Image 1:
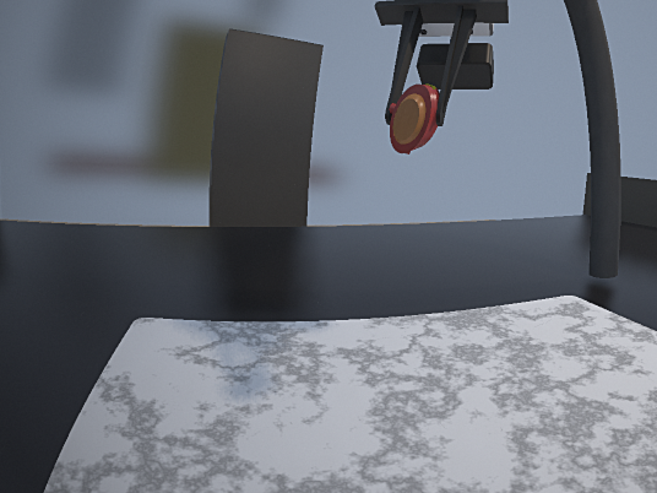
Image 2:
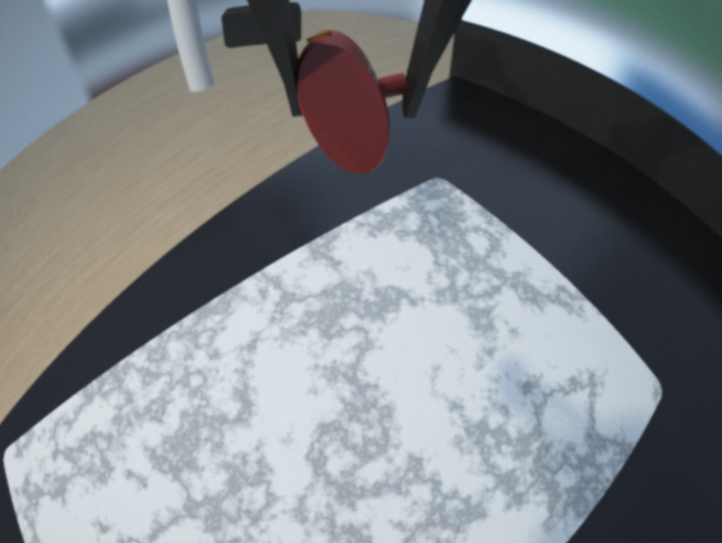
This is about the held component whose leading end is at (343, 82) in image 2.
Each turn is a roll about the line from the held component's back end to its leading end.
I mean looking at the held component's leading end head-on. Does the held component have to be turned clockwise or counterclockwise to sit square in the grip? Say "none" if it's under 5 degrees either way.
counterclockwise
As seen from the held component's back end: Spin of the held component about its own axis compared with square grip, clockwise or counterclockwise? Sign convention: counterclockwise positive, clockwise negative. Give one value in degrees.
+18
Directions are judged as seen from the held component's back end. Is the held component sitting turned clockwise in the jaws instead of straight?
no
